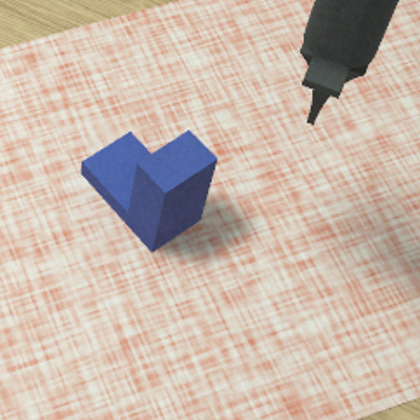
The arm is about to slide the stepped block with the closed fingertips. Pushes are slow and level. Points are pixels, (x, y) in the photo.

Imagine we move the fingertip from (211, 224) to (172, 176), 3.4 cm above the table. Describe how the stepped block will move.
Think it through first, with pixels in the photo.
In the photo, it goes mostly up.
The center of mass is at (158, 188). Projected to the push's height, it's at (159, 184).
The push's line passes right of the center of mass.
Pushing up, right of the center of mass, turns it counterclockwise.
Answer: It slides, and turns counterclockwise by about 30° (seen from above).
